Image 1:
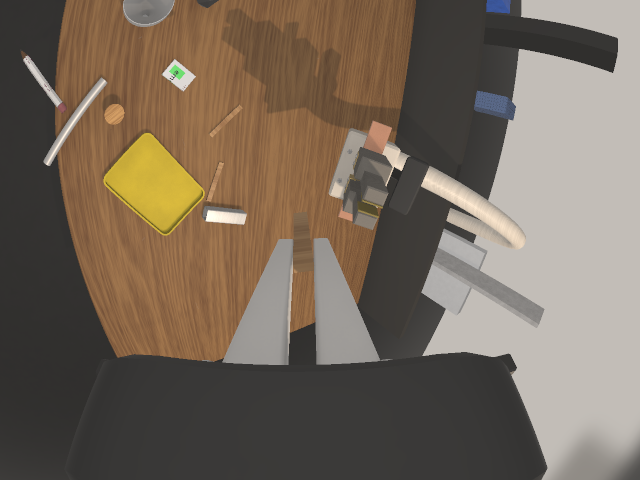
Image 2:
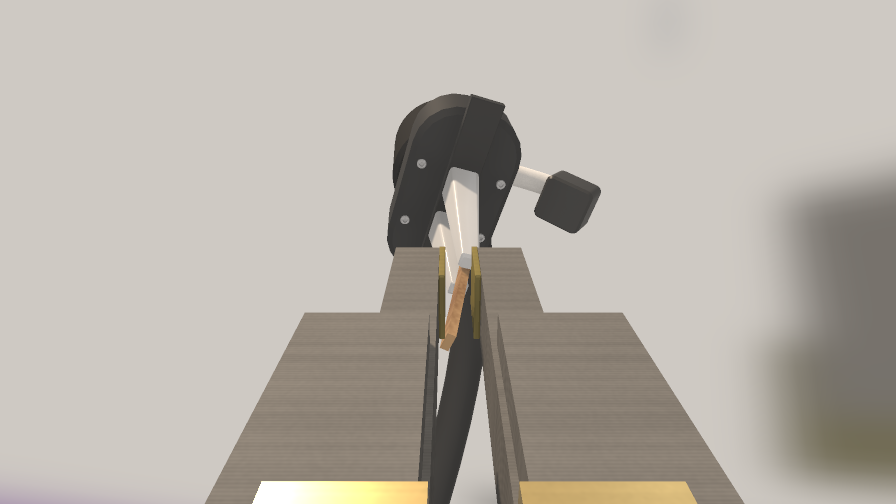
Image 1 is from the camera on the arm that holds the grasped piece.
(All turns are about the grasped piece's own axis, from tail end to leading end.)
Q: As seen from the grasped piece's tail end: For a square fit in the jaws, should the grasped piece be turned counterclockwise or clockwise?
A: clockwise
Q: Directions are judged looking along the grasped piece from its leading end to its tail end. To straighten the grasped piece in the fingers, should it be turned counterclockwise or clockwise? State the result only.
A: counterclockwise
